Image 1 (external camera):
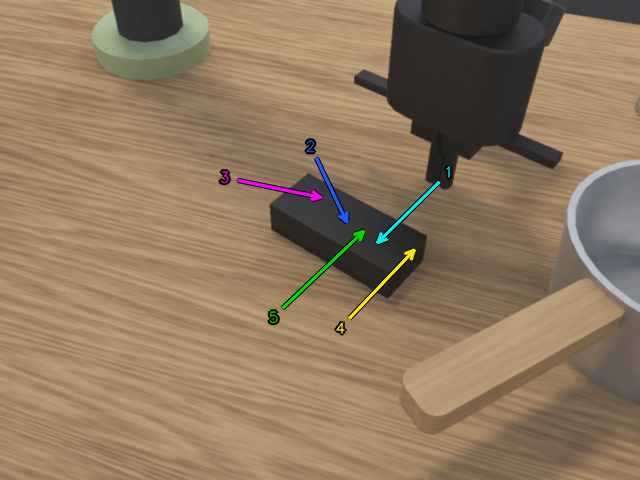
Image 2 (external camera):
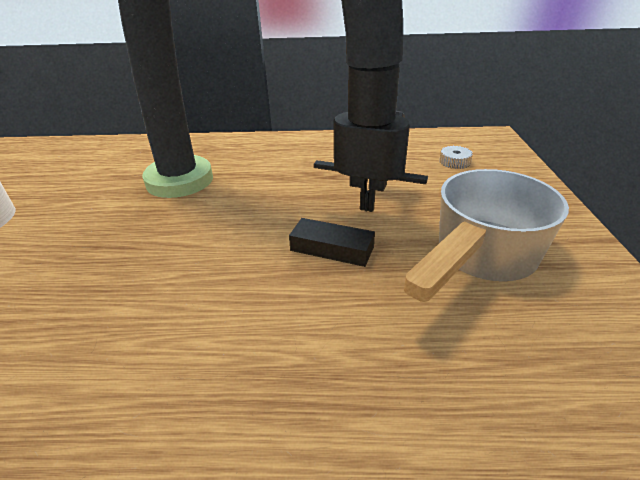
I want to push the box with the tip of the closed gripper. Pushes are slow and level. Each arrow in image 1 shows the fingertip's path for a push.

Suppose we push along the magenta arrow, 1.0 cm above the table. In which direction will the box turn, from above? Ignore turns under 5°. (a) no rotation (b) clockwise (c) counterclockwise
b
